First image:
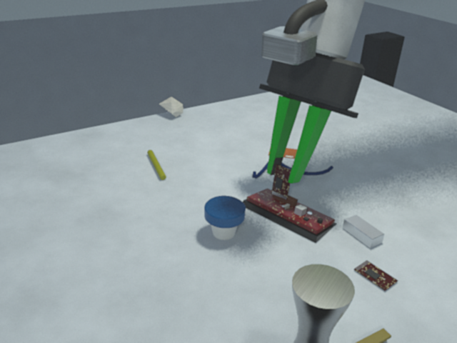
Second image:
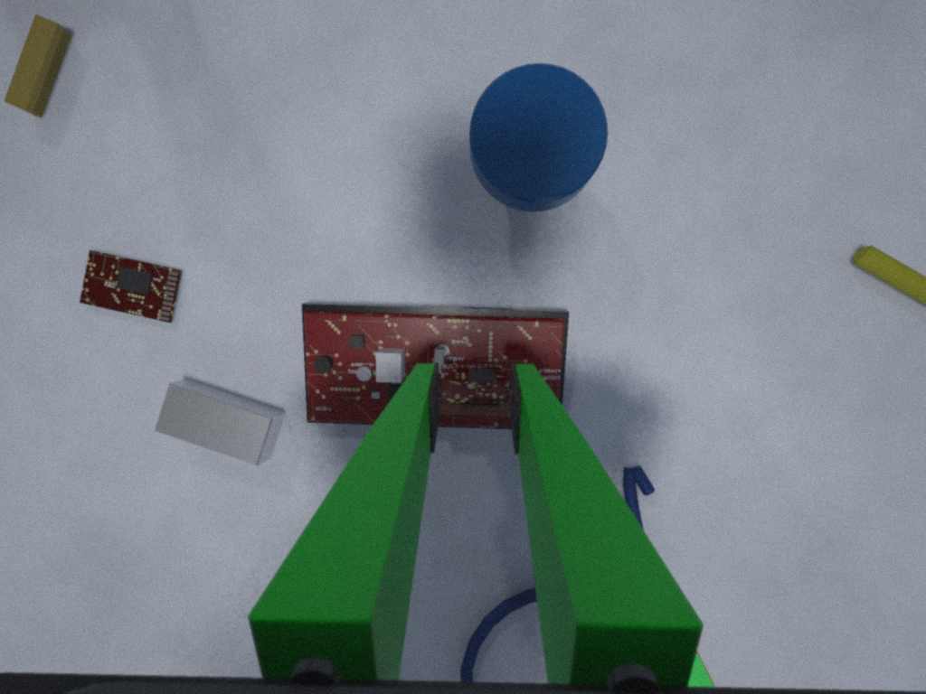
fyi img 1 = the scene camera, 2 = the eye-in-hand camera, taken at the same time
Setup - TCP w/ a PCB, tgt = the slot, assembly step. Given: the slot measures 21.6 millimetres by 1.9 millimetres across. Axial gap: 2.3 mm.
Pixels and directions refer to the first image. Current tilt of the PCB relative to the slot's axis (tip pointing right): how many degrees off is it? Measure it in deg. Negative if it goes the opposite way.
2
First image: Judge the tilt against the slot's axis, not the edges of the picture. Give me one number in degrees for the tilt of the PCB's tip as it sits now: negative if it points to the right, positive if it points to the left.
-2°
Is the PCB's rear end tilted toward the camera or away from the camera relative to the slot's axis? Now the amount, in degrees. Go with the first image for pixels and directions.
Away, 1°
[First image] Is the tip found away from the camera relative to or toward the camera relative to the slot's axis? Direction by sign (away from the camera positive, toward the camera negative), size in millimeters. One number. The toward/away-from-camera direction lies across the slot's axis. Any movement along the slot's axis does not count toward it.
-12.2
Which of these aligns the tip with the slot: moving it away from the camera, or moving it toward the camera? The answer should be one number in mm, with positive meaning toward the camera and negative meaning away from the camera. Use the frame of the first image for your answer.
-12.2
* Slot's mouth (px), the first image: (285, 195)
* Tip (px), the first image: (279, 196)
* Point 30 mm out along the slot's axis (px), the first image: (290, 172)
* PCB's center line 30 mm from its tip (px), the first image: (283, 172)
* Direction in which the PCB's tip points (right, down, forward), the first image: [-0.12, 0.93, 0.36]
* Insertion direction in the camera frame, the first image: [-0.15, 0.91, 0.38]
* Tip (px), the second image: (471, 366)
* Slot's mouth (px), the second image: (469, 402)
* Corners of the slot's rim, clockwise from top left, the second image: (439, 398), (498, 400), (498, 405), (439, 403)
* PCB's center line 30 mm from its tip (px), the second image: (474, 392)
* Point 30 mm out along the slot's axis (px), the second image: (467, 434)
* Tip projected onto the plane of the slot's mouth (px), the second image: (471, 364)
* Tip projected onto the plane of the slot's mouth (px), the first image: (278, 198)
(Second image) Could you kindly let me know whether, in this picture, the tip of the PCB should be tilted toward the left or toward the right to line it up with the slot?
The tip should be tilted toward the right.
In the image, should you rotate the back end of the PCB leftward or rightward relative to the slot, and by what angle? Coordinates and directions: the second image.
Leftward, 2°
